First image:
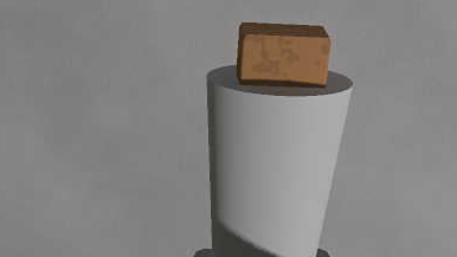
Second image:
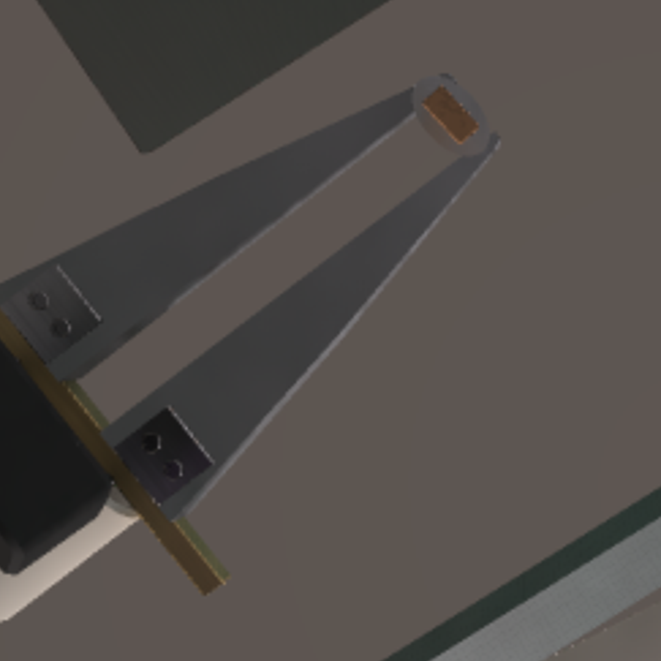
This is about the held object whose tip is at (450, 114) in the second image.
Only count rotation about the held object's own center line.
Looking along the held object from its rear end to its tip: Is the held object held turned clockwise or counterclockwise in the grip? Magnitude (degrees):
6 degrees clockwise
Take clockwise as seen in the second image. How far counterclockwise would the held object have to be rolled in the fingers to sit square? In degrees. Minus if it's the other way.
-6
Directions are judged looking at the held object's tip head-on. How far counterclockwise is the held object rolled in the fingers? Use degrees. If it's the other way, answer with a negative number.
6
